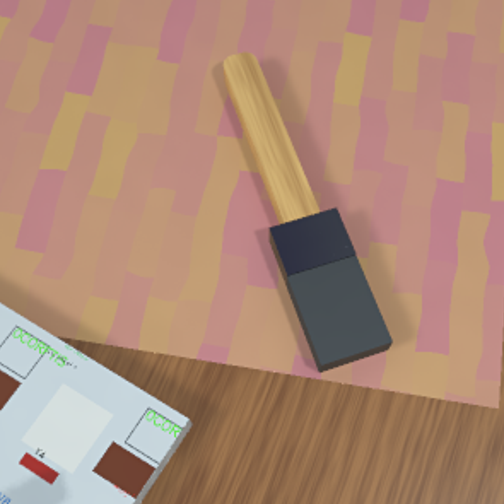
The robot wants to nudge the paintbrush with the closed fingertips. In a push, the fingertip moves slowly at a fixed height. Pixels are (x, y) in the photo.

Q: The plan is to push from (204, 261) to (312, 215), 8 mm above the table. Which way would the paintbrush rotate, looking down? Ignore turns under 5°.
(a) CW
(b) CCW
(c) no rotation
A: b
